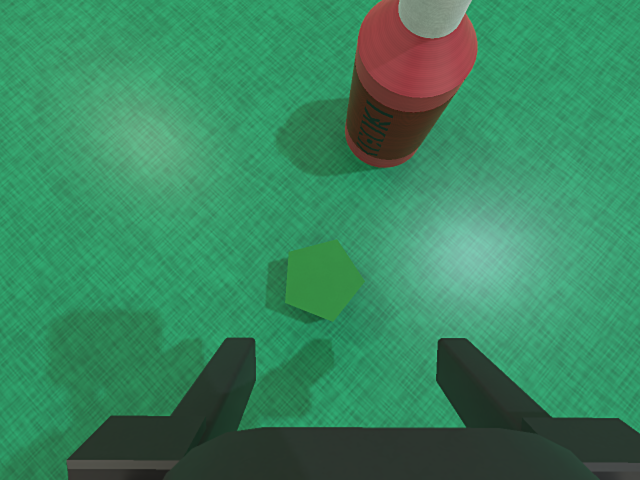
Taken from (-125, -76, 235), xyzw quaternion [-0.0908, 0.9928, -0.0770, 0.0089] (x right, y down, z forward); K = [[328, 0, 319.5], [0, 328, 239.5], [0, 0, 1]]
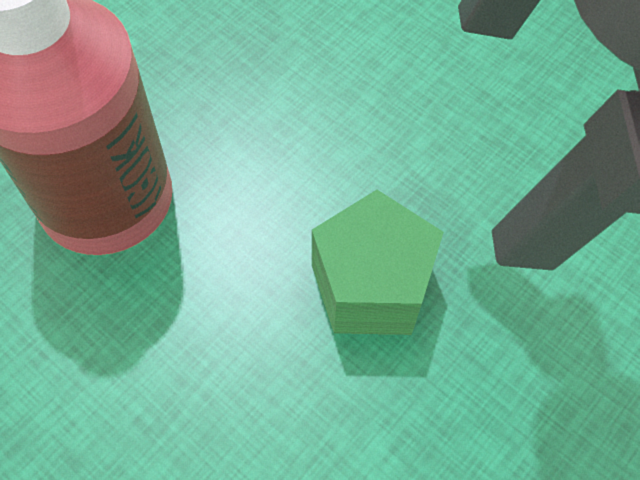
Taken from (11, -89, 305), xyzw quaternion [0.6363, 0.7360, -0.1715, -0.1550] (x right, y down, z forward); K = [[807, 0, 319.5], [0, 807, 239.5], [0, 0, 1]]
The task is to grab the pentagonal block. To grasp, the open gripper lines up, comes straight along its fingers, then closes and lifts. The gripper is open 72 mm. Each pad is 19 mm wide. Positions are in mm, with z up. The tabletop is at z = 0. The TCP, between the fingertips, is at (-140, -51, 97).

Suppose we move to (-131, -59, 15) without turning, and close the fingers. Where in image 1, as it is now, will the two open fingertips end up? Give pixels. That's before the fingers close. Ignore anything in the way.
(270, 318) and (381, 318)

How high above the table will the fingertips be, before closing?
15 mm

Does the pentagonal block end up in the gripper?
No.

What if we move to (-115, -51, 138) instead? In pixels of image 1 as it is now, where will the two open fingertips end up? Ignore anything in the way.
(140, 371) and (397, 372)

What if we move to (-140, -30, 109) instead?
(237, 427) and (439, 428)
